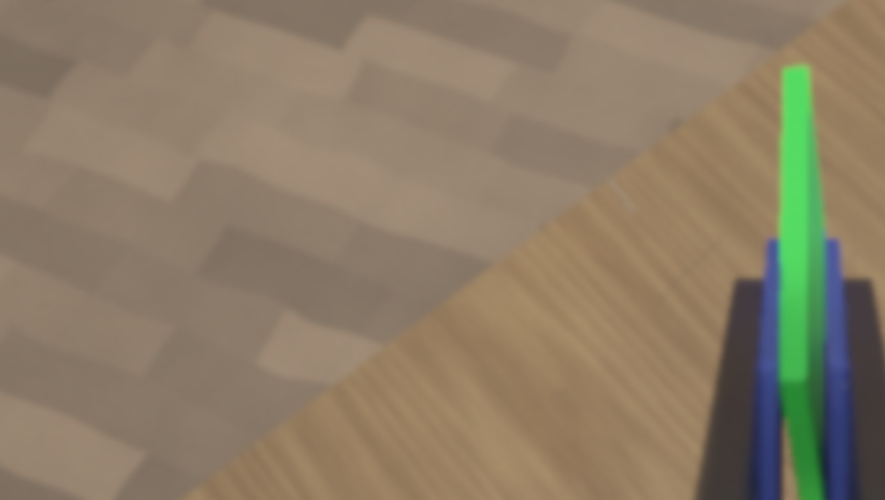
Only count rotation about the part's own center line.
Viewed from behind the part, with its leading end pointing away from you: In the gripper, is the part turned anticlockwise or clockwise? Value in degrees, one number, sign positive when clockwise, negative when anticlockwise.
-4
